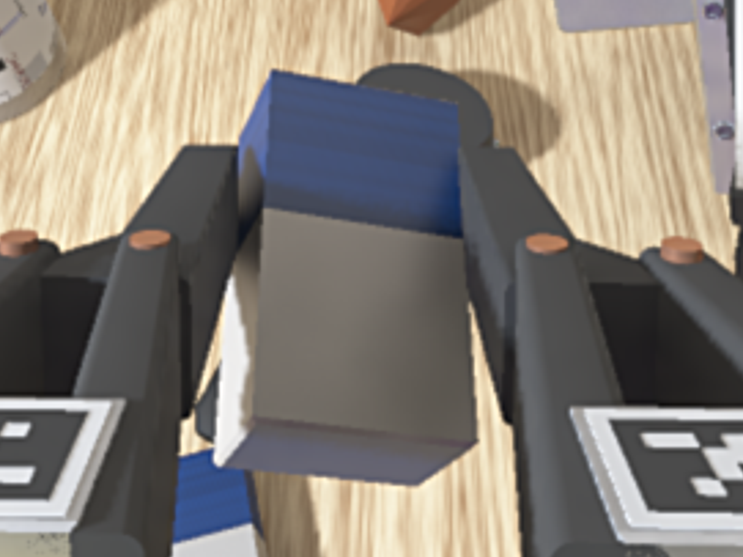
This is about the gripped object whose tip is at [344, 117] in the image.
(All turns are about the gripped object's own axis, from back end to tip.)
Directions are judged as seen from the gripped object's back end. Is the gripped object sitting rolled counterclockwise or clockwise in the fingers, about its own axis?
Clockwise

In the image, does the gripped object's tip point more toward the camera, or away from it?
Away
